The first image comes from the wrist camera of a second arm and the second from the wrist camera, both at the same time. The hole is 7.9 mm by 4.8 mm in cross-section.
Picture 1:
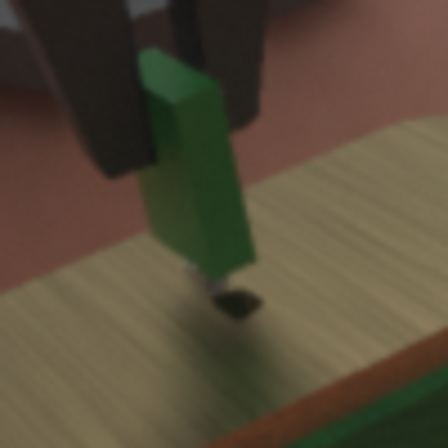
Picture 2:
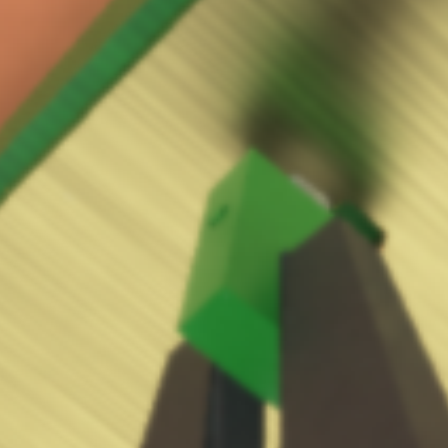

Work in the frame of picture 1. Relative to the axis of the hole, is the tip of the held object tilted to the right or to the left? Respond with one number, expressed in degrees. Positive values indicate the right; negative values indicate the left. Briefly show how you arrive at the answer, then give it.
Tip at (211, 284)
30 mm back along its center line: (163, 77)
If it were straight, that would be at (162, 76)
The difference has a component of 0.1 px to the right
At about 8.17 px/mm, that's 0.1 / 8.17 = 0.0 mm
Its tail end leans asin(0.0 / 30) = 0° that way
=> 0
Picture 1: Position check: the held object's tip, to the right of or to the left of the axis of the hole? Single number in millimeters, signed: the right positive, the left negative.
-2.9
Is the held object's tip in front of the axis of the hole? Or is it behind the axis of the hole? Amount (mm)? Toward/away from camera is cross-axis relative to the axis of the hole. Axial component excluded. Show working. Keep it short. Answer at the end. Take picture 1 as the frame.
Picture 1: tip at (211, 284), hole at (238, 302)
Picture 2: tip at (301, 196), hole at (352, 233)
Let g be the gap along the axis, d the offset away from picture 1's camera, and s the offset to the right in picture 1
s ≈ -2.9 mm
In picture 1 it looks 3.1 mm out along the axis: 0.87 g + 0.5 d = 3.1
In picture 2 it looks -3.0 mm out along the axis: 0.49 g - 0.75 d - 0.44 s = -3.0
Solving: g = 0.2 mm, d = 5.8 mm
=> Behind, 5.8 mm
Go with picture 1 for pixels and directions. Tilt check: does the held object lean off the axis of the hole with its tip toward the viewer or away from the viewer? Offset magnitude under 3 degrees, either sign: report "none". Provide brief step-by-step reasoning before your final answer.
If it were straight, the held object would be seen about 61° from end-on
It's seen about 60° from end-on
Its tail end leans 61 - 60 = 1° toward the viewer, so its tip points away from the viewer
=> none
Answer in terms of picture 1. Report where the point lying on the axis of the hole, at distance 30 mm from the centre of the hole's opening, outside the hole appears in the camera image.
(190, 90)
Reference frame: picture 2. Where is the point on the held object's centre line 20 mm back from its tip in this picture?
(285, 303)
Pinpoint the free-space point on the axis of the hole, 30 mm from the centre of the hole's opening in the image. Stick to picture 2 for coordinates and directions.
(331, 402)
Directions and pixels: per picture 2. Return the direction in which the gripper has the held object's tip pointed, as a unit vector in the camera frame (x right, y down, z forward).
[0.08, -0.53, 0.84]
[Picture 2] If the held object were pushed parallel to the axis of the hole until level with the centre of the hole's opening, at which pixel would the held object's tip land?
(302, 195)
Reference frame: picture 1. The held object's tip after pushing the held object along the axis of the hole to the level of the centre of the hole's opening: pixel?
(211, 286)
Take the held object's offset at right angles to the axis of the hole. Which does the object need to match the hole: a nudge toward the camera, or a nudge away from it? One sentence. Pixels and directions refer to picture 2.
It needs a nudge away from the camera.
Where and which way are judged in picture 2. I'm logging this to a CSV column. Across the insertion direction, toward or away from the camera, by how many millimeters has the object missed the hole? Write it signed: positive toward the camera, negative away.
3.4
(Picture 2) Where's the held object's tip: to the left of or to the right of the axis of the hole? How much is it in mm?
Left, 5.5 mm
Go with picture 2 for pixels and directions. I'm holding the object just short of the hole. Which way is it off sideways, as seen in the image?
Left.
